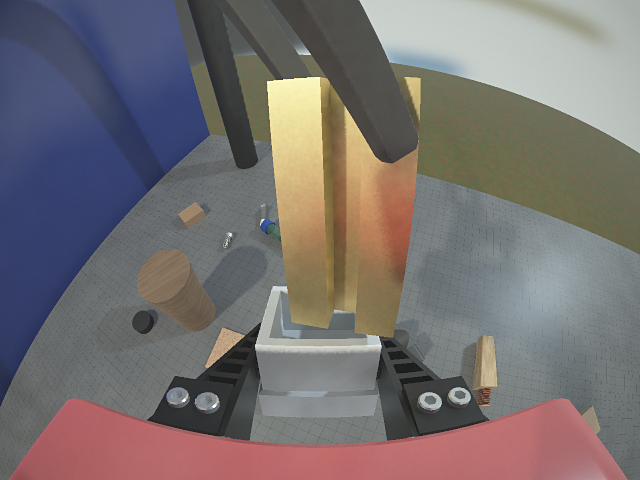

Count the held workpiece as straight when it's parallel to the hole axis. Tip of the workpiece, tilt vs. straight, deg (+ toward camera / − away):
-10°
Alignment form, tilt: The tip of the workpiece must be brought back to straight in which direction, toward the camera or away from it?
The tip must be brought back 10° toward the camera.
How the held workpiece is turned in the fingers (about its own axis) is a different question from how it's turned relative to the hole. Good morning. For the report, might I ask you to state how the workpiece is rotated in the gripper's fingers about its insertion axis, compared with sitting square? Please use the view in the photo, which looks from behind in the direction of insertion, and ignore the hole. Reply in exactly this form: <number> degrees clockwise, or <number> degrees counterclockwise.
26 degrees clockwise
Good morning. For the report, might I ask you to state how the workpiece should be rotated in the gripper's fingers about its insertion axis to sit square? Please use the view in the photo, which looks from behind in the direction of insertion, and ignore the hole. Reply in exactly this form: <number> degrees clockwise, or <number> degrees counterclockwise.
26 degrees counterclockwise
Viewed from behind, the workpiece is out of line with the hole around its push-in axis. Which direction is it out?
Clockwise
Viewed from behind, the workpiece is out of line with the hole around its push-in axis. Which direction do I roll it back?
Counterclockwise
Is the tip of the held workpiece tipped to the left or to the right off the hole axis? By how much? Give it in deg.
right, 2°
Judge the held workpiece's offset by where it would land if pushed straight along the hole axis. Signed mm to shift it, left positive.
10.7 mm
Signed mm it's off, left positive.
-10.7 mm
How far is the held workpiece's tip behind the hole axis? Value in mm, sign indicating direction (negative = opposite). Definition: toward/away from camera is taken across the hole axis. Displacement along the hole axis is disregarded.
-3.4
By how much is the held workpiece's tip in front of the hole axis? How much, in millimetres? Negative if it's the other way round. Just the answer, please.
3.4
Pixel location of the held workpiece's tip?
(350, 297)
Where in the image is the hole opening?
(318, 311)
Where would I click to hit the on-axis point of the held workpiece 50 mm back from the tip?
(353, 139)
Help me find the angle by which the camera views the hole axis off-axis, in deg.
56°
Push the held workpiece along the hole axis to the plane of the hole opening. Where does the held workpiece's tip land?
(349, 318)
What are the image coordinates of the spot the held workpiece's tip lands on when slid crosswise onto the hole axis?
(318, 291)
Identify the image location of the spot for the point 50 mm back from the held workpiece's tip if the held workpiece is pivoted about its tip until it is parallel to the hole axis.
(356, 137)
